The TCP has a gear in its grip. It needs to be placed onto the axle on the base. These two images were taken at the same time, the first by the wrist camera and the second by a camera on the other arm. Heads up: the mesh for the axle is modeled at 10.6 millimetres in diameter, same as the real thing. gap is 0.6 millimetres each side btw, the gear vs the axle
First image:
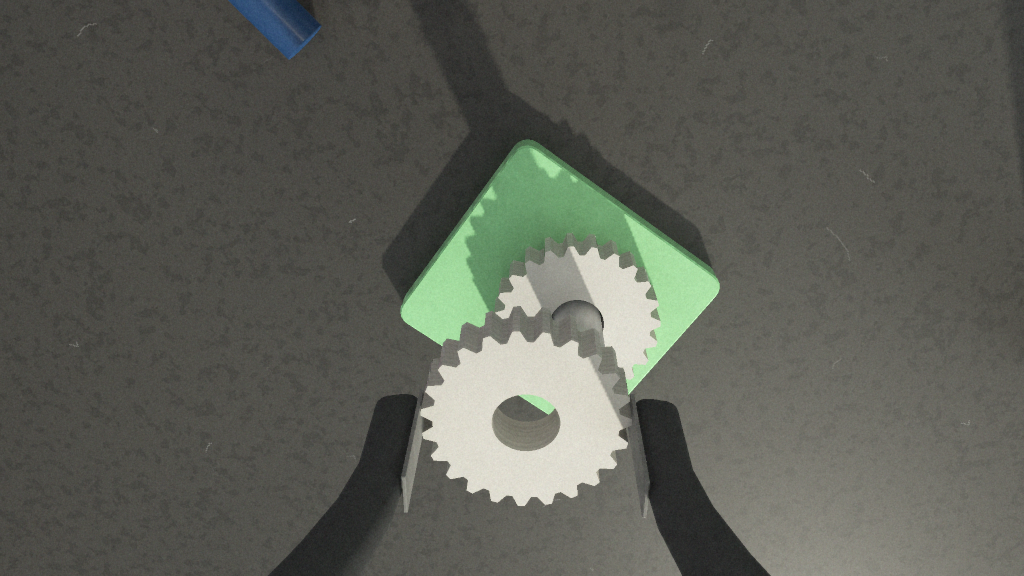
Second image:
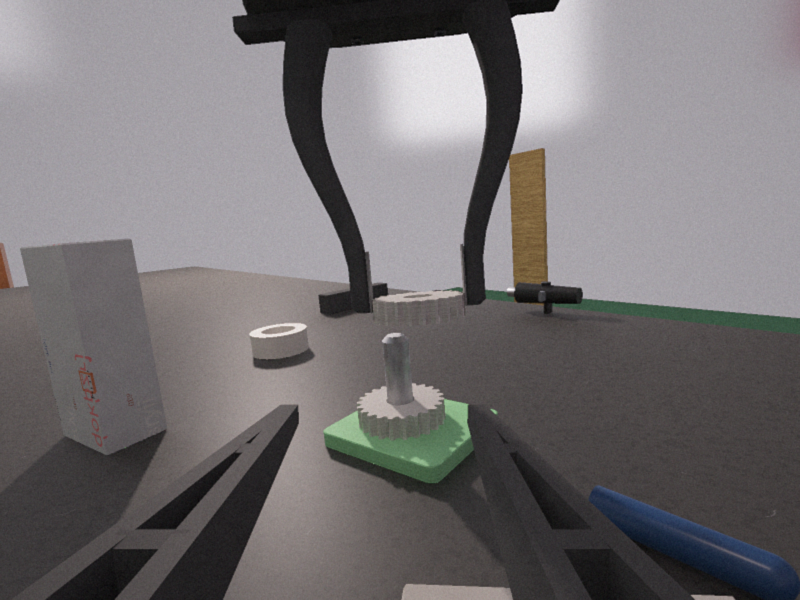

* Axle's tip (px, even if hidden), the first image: (582, 386)
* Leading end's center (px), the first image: (526, 394)
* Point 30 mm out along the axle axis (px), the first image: (591, 481)
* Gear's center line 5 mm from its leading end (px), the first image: (526, 410)
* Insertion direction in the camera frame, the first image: [0.03, -0.38, 0.92]
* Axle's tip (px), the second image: (394, 335)
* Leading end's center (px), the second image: (419, 318)
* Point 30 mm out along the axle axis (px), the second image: (388, 259)
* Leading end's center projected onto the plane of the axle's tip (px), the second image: (420, 334)
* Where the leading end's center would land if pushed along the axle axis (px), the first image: (526, 377)

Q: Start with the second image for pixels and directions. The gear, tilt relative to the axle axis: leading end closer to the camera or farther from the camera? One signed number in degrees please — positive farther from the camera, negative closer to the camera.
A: -4

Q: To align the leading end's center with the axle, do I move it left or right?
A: Left

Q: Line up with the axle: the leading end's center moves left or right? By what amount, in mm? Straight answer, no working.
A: 10 mm left

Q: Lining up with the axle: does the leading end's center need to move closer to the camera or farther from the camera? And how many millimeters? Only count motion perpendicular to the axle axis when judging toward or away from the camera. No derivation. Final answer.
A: 2 mm farther

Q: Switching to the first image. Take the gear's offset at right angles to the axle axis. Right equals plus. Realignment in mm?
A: 10 mm

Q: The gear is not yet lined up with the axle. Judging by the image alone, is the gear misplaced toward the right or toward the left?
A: Toward the left
